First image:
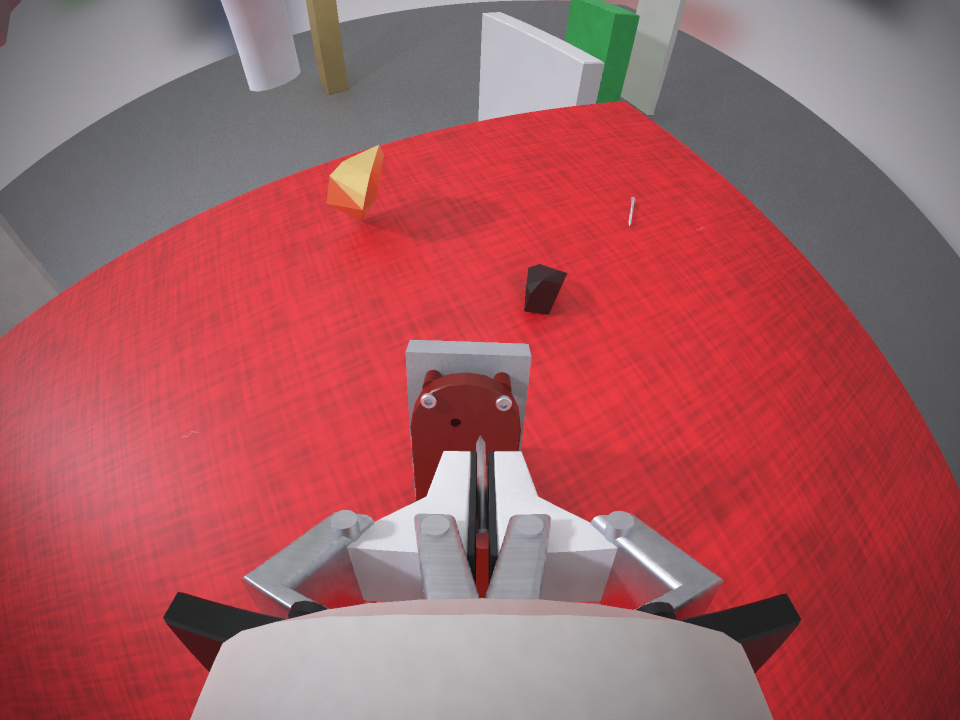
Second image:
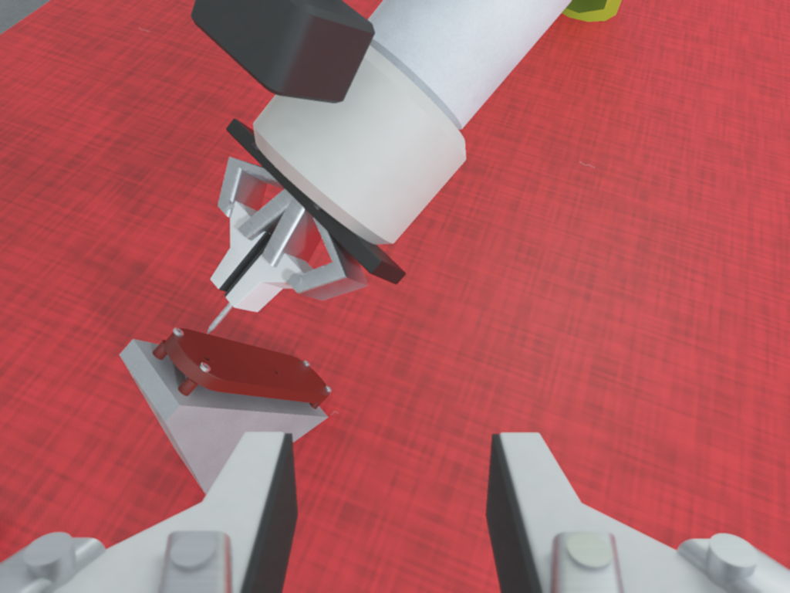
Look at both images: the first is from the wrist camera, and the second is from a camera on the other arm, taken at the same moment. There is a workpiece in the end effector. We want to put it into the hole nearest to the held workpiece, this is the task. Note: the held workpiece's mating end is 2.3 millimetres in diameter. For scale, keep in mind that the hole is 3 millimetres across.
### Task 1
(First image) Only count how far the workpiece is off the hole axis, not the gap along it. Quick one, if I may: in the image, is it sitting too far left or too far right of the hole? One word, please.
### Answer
right
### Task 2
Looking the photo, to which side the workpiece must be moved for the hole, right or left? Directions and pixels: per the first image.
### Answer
Left
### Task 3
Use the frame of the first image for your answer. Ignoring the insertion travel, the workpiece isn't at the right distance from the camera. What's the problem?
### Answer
It's too close to the camera.
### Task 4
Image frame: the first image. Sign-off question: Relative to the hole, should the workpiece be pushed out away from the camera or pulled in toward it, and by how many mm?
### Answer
Out away from the camera, 1 mm
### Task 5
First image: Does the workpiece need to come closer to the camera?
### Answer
No.
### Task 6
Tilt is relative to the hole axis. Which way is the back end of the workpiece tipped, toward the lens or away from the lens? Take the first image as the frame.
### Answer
Toward the lens
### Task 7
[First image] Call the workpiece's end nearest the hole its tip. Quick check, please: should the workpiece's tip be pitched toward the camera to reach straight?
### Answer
Yes
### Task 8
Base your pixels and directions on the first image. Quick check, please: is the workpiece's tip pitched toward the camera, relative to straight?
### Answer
No
